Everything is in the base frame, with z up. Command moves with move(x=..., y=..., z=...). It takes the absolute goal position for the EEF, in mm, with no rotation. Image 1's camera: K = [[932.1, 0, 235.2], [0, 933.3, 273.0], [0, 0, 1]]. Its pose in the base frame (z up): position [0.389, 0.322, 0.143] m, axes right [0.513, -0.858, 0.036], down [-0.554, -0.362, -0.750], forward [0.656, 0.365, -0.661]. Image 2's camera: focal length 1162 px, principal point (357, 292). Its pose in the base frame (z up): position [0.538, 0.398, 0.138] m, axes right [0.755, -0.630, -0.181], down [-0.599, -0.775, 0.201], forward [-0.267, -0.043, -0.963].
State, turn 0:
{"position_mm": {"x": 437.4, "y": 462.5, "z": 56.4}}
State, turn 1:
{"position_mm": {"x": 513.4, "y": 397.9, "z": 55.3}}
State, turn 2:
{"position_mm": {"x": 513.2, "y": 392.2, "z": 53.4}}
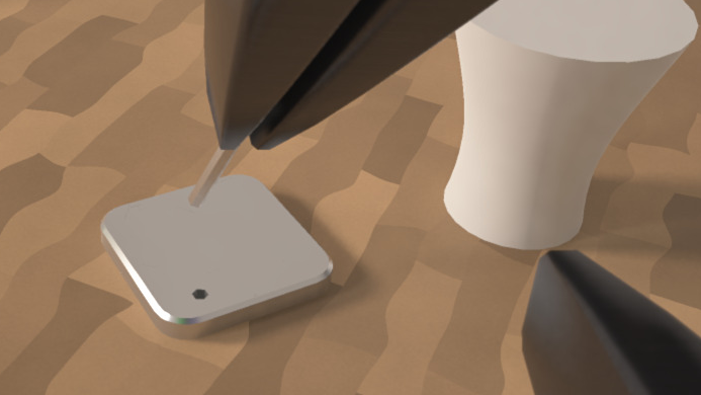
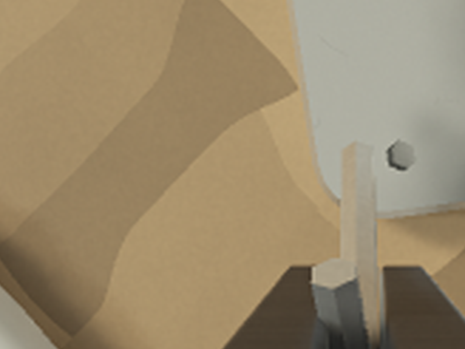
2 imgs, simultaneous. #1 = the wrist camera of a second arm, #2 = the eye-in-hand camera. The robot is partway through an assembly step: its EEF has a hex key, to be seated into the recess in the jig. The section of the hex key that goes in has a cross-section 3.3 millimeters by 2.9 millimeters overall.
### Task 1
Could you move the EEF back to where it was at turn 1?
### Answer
move(x=513.4, y=397.9, z=55.3)
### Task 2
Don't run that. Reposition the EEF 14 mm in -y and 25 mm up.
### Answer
move(x=513.2, y=378.2, z=78.4)
